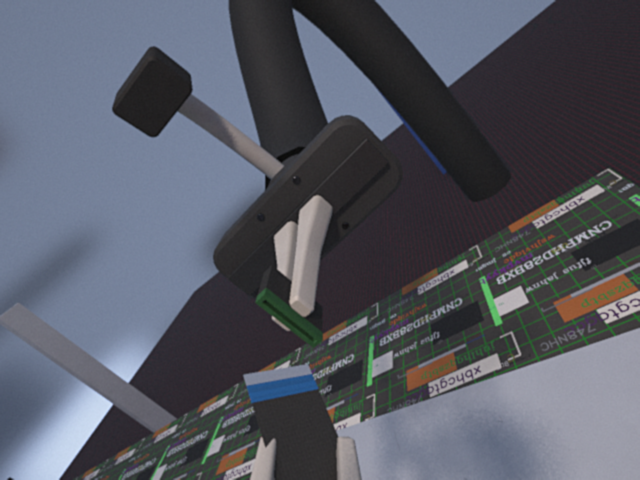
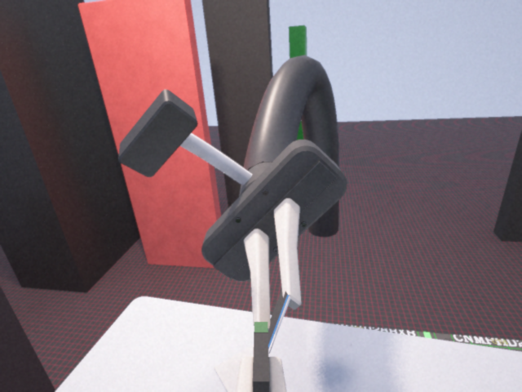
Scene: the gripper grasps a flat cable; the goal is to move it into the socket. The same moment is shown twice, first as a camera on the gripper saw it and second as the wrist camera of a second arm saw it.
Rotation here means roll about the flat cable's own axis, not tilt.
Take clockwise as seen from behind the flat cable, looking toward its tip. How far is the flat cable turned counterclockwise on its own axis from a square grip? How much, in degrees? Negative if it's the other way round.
-25

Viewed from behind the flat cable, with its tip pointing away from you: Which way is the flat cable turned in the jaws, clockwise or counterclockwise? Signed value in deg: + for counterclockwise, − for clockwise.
-25

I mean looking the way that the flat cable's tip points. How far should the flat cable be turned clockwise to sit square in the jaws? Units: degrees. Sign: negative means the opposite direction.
-25

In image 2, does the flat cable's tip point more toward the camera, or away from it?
Toward

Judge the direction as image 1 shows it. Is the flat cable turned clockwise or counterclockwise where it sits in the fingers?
Clockwise
